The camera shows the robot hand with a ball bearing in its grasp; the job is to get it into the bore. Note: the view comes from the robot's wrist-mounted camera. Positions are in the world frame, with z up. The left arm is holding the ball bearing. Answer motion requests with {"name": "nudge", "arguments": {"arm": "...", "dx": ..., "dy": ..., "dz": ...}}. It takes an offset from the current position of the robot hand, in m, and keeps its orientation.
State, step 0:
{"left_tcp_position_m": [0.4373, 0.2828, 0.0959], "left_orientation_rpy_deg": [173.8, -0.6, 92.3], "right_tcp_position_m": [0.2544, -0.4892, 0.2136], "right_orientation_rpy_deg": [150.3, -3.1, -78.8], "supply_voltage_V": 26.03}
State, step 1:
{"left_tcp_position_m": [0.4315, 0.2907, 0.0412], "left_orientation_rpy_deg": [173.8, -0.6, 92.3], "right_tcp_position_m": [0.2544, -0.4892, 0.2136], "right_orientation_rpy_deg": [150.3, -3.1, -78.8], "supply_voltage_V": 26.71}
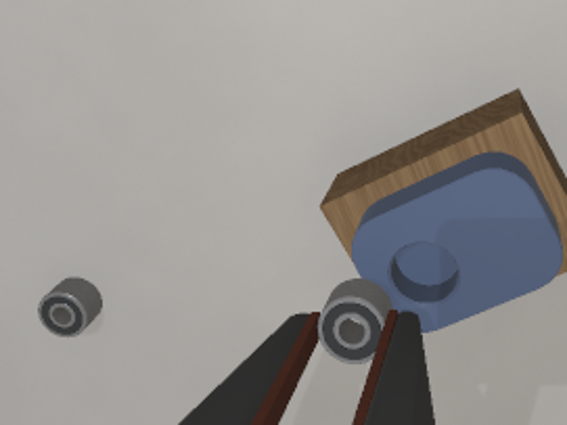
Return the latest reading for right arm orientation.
[150.3, -3.1, -78.8]

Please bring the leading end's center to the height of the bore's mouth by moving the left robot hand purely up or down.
{"name": "nudge", "arguments": {"arm": "left", "dx": 0.0000, "dy": 0.0000, "dz": -0.0085}}

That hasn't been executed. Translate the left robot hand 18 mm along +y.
{"name": "nudge", "arguments": {"arm": "left", "dx": 0.0000, "dy": 0.0180, "dz": 0.0000}}
